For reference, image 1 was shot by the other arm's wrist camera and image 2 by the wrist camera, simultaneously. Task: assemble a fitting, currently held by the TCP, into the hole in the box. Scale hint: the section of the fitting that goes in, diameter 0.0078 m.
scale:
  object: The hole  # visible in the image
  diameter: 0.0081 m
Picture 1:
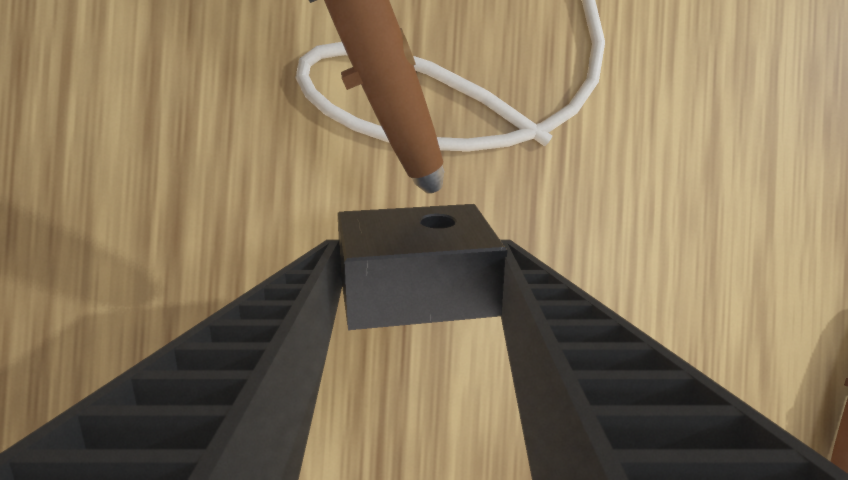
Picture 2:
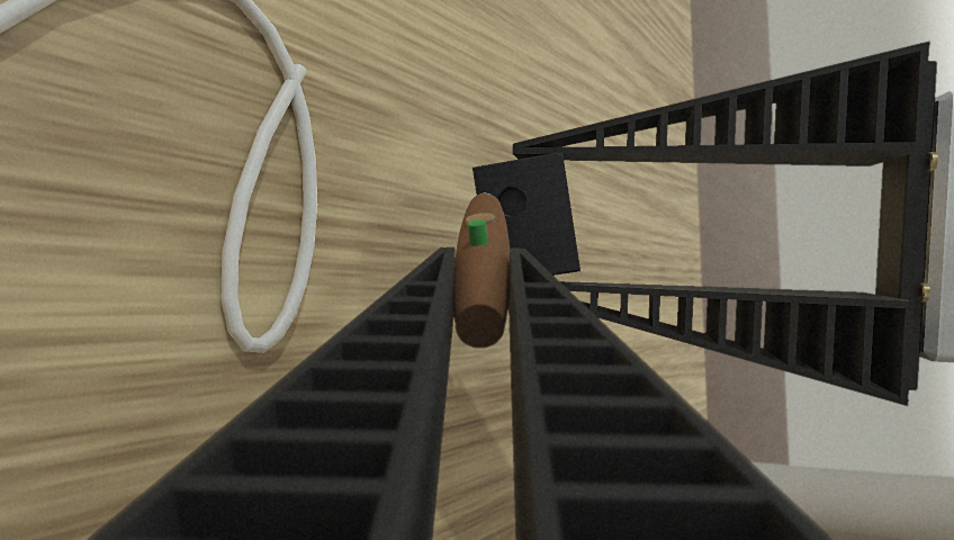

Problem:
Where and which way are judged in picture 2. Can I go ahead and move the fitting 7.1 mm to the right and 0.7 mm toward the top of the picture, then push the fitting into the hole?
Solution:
No. Swing the fitting's back end 6° to the left and 22° toward the top of the picture, pivoting on its leading end. Then make that move, and slide it straight in.
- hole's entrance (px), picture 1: (437, 220)
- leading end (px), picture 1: (433, 188)
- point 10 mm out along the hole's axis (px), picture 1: (438, 180)
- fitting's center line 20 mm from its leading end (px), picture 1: (403, 113)
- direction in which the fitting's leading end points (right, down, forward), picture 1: [0.35, 0.79, 0.50]
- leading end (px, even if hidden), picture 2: (485, 203)
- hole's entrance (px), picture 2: (511, 201)
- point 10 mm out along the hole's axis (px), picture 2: (508, 198)
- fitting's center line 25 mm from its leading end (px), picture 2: (483, 233)
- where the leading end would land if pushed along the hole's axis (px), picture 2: (487, 204)
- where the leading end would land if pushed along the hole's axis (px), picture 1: (433, 209)
